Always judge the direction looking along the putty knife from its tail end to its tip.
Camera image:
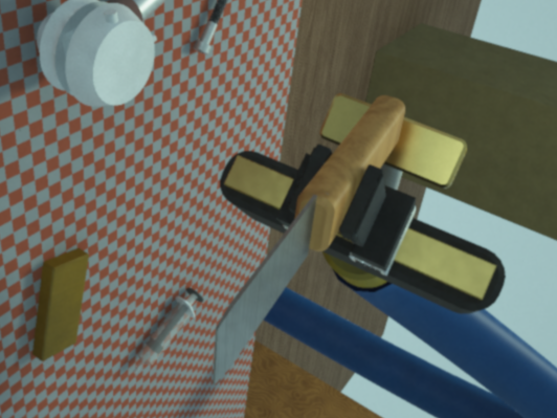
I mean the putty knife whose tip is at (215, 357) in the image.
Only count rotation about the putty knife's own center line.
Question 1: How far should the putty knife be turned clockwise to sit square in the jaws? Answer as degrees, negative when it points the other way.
-4
